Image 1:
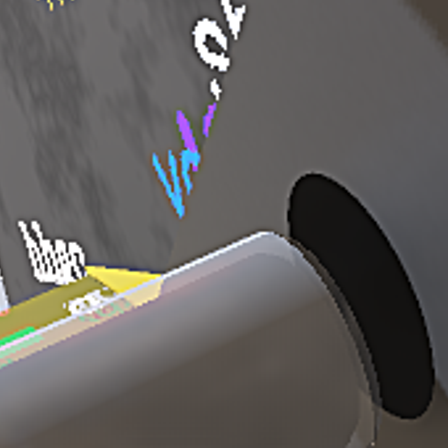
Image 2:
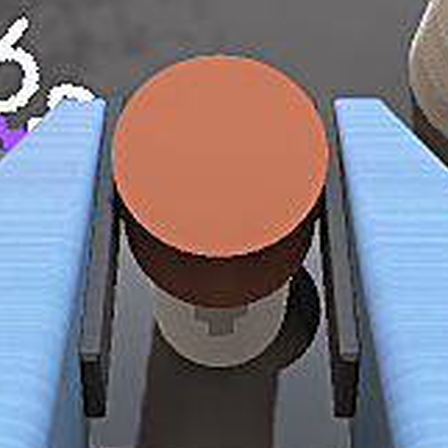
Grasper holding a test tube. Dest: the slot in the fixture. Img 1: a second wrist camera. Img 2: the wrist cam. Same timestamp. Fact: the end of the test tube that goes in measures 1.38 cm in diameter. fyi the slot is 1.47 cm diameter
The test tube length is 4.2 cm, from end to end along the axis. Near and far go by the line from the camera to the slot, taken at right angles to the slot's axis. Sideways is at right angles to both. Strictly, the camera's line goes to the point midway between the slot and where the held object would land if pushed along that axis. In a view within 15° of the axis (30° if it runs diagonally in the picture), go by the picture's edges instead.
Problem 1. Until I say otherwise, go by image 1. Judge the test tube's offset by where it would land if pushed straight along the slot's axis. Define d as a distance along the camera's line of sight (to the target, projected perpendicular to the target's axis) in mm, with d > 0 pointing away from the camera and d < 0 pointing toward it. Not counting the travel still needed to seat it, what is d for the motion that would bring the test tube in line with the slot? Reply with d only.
-3.3
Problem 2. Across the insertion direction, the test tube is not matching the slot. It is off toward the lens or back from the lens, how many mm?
Back from the lens, 3.3 mm.
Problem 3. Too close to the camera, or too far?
Too far.
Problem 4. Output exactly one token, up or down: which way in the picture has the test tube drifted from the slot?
down
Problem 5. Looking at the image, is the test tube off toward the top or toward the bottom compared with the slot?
It's off toward the bottom of the image.
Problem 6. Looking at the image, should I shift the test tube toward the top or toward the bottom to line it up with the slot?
Shift it toward the top of the image.
